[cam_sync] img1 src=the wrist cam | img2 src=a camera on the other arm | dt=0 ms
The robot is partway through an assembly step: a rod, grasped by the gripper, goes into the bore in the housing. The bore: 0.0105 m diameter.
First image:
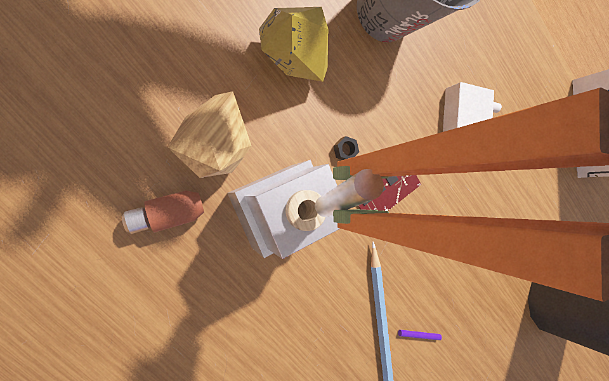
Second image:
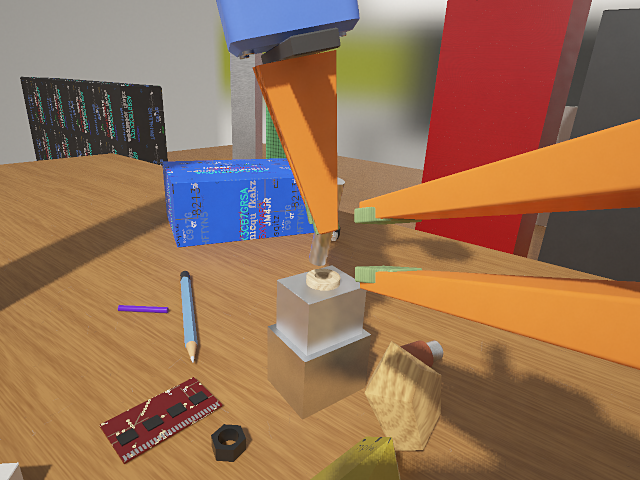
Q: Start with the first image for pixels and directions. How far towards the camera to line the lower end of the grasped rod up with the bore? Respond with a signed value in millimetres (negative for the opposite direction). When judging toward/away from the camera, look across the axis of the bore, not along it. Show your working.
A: The first image: tip at (325, 206), bore at (308, 210)
The second image: tip at (317, 260), bore at (323, 275)
Let g be the gap along the axis, d the offset away from the first image's camera, and s the offset downward in the first image
s ≈ -2.9 mm
In the first image it looks 7.8 mm out along the axis: 0.34 g + 0.94 d + 0.02 s = 7.8
In the second image it looks 8.2 mm out along the axis: 0.9 g - 0.06 d + 0.43 s = 8.2
Solving: g = 10.8 mm, d = 4.5 mm
Answer: 4.5
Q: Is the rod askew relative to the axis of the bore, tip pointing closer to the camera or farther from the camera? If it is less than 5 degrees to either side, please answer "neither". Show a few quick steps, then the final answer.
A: Tip at (325, 206)
30 mm back along its center line: (347, 195)
If it were straight, that would be at (356, 208)
The difference has a component of 9.1 px closer to the camera
At about 2.4 px/mm, that's 9.1 / 2.4 = 3.8 mm
Its back end leans asin(3.8 / 30) = 7° that way, so its tip points farther from the camera
Answer: farther
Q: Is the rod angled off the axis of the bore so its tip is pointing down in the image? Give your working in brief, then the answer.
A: Tip at (325, 206)
30 mm back along its center line: (347, 195)
If it were straight, that would be at (356, 208)
The difference has a component of 12.9 px up in the image
At about 2.67 px/mm, that's 12.9 / 2.67 = 4.8 mm
Its back end leans asin(4.8 / 30) = 9° that way, so its tip points down in the image
Answer: yes
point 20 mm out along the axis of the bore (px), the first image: (323, 212)
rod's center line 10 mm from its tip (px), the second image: (320, 245)
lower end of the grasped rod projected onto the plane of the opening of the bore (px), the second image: (316, 277)
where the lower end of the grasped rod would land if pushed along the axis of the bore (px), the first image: (317, 205)
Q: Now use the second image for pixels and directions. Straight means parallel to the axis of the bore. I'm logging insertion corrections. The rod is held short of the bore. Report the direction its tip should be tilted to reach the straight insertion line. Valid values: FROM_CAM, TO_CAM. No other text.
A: TO_CAM
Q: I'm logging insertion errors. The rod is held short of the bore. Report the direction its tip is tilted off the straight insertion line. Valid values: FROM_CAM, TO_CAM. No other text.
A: FROM_CAM
